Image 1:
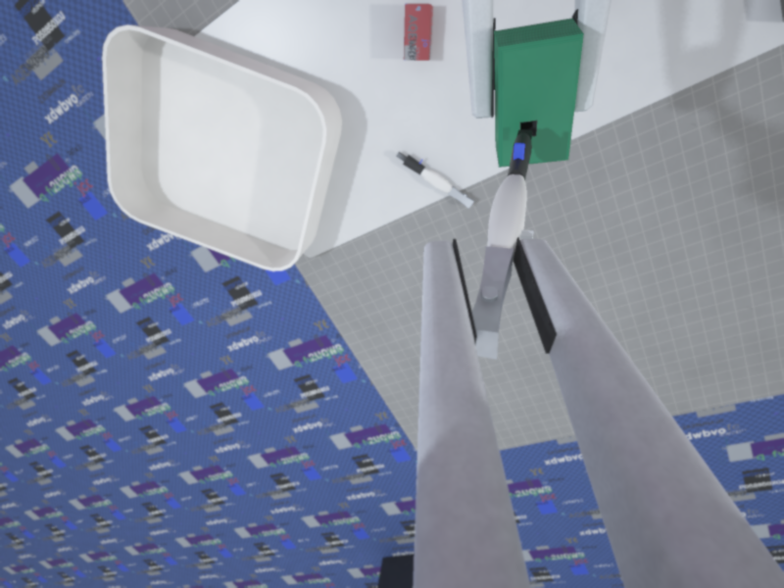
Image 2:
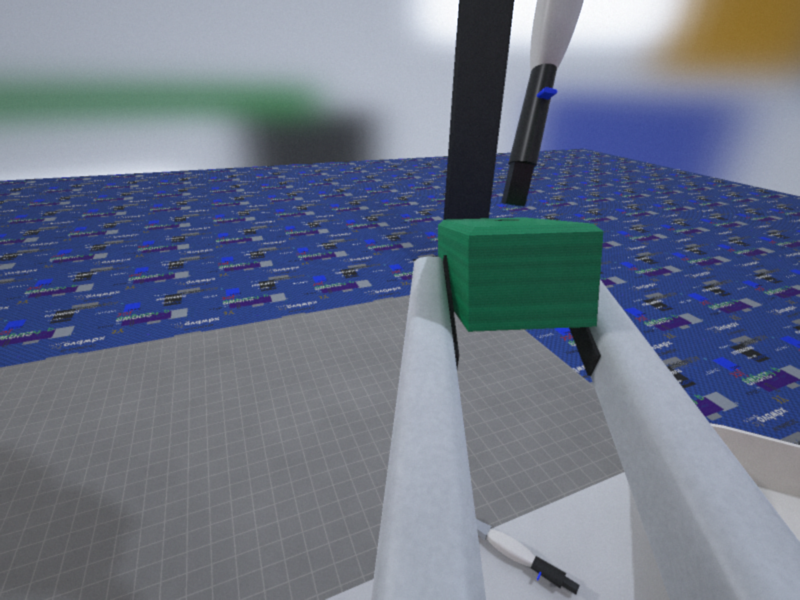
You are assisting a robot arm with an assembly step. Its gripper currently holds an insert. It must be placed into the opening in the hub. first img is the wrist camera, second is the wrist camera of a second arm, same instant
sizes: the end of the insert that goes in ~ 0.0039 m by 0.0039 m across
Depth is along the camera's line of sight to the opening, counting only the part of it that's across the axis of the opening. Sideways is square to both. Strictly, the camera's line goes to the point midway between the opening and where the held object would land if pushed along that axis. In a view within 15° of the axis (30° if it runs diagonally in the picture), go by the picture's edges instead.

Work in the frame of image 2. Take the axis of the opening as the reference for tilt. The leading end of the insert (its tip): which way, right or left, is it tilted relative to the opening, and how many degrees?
Left, 11°

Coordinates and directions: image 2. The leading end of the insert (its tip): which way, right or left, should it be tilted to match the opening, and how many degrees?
Right, 11°

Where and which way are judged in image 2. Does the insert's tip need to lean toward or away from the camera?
It needs to lean away from the camera.

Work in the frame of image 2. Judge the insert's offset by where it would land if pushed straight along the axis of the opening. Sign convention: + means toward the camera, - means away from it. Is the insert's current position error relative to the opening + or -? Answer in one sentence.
The error is -.

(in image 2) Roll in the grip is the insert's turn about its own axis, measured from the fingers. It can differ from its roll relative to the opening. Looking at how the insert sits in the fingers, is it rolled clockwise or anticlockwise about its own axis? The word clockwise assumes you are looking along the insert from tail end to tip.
anticlockwise

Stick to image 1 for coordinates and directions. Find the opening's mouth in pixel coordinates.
(528, 129)

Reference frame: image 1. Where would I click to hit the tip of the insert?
(525, 136)

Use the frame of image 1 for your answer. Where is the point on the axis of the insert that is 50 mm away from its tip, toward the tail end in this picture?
(500, 251)

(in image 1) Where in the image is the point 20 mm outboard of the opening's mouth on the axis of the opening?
(538, 164)

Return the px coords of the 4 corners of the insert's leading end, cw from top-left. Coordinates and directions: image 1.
(518, 129), (532, 129), (531, 143), (517, 142)

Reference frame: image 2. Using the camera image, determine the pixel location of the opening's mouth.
(507, 220)

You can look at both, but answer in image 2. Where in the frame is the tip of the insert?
(512, 204)

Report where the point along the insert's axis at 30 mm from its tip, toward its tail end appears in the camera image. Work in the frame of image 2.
(550, 42)

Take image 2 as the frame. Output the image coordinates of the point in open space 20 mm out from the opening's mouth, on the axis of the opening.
(509, 112)

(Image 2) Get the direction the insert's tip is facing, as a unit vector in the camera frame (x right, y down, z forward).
[-0.18, 0.96, 0.19]

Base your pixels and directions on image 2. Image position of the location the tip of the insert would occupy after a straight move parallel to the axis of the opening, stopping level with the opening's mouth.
(512, 219)

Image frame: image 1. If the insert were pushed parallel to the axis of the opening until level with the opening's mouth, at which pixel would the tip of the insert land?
(523, 131)

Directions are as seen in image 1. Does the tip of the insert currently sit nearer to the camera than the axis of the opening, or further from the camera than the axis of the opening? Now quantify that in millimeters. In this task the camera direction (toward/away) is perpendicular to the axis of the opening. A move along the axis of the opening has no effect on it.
further, 0.2 mm
